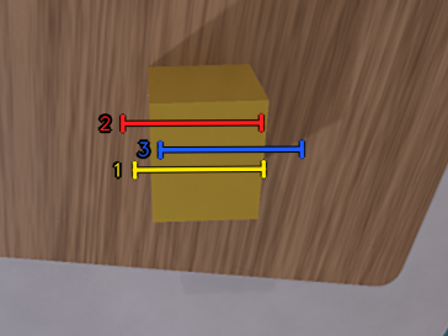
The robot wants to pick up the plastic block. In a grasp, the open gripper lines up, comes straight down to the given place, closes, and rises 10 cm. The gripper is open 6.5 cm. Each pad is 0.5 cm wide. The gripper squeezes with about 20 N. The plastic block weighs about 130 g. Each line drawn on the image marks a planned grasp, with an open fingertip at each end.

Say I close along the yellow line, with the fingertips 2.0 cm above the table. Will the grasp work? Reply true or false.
true
